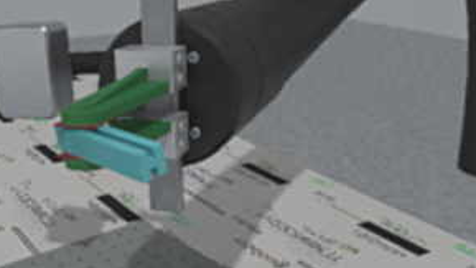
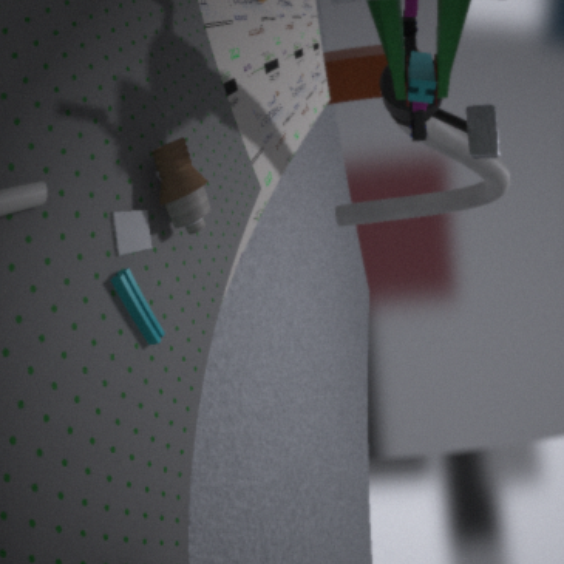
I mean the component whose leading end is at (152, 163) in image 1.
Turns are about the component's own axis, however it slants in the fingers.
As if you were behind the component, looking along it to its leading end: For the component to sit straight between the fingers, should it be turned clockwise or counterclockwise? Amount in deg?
10.4° counterclockwise
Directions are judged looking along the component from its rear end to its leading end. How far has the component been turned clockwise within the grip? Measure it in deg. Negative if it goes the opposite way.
10.4
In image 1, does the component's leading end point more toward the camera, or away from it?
Toward
